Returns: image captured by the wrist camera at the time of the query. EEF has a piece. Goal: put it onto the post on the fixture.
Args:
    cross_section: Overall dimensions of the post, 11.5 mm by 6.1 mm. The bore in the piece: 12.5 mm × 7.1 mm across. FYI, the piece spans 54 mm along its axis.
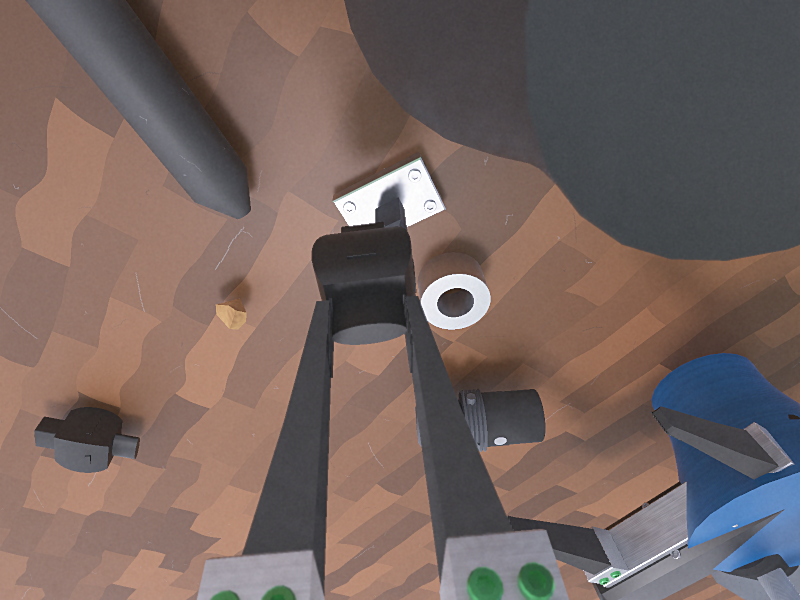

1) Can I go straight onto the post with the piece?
Not yet. Tilt the piece's rear end 2 degrees left, pivoting on its leading end. Twist it 21 degrees counterclockwise, as seen from its rear end. Shift the piece 1.05 cm right and 0.54 cm to the far side. Then push it straight on.
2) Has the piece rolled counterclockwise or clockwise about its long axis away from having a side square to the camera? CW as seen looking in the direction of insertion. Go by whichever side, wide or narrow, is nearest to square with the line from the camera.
counterclockwise
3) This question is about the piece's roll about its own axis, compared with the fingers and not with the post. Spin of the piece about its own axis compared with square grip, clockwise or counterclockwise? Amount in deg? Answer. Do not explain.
counterclockwise, 5 degrees
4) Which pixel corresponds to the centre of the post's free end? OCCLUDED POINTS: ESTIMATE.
(391, 233)
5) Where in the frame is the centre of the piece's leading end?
(364, 236)
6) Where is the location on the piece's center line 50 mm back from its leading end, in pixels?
(368, 324)
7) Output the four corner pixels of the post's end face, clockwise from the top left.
(380, 234), (399, 225), (402, 231), (383, 240)
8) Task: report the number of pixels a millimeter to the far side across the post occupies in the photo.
2.2
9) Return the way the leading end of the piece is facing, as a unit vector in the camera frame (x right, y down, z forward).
[-0.09, -0.62, 0.78]
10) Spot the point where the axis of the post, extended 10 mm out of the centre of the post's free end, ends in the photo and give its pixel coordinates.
(392, 246)
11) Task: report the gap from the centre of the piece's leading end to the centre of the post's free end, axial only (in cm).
1.16 cm
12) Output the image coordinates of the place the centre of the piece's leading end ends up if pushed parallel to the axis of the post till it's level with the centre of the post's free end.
(364, 221)
